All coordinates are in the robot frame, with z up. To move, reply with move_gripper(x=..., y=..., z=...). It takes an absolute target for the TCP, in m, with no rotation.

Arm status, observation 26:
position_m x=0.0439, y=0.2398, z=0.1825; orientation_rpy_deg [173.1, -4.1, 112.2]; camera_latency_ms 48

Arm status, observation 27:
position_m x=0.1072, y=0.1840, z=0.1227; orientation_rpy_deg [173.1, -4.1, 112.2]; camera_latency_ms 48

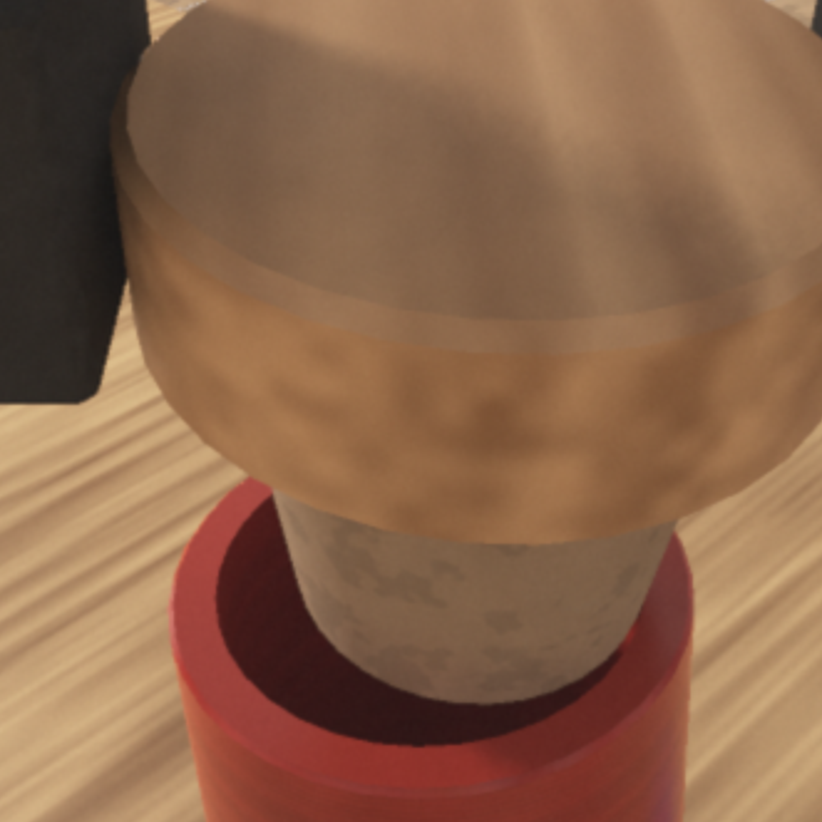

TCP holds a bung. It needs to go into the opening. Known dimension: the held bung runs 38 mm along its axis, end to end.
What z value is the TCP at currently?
0.1227
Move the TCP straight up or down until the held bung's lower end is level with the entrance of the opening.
move_gripper(x=0.1072, y=0.1840, z=0.1208)
